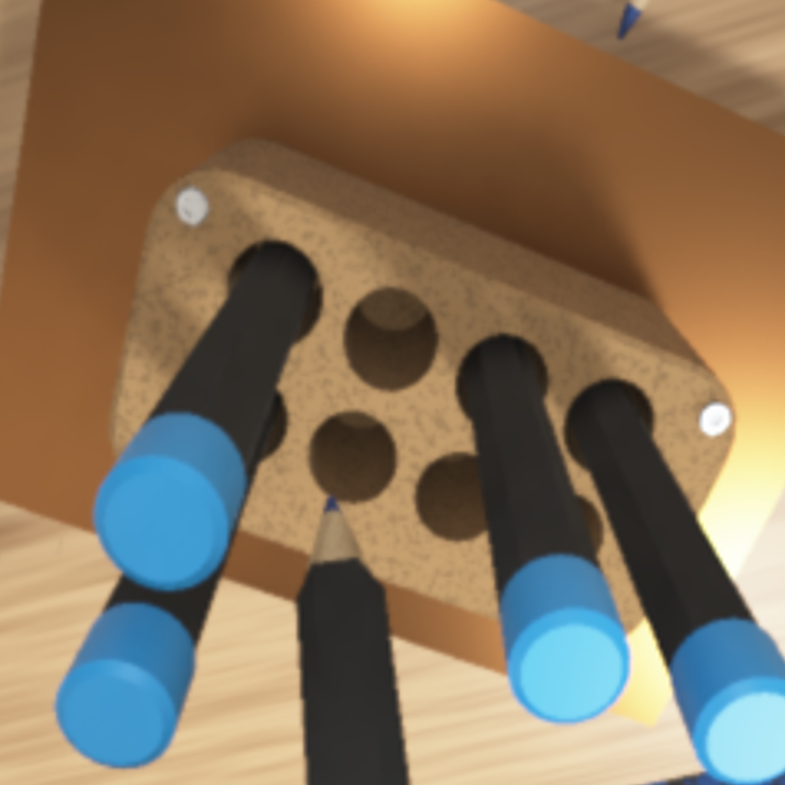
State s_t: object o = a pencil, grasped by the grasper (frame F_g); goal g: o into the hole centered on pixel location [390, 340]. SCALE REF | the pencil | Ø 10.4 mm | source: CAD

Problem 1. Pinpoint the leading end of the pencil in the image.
[331, 499]

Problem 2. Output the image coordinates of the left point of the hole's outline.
[343, 340]

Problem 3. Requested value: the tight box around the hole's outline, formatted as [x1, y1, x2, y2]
[343, 287, 438, 391]

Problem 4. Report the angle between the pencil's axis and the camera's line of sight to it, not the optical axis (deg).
32

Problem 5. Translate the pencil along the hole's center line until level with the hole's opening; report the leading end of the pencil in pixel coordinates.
[345, 417]

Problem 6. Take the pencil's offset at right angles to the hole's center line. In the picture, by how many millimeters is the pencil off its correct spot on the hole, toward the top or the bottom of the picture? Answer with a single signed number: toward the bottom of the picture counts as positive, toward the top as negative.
+10 mm

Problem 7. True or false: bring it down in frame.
False

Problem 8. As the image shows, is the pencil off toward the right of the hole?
No

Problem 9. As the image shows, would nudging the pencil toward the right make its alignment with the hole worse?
No

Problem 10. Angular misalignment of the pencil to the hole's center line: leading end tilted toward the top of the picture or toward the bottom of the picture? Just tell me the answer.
Up

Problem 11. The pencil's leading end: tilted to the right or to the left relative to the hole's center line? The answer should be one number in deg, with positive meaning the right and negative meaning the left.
-6

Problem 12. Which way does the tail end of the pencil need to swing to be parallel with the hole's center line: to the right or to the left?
Left
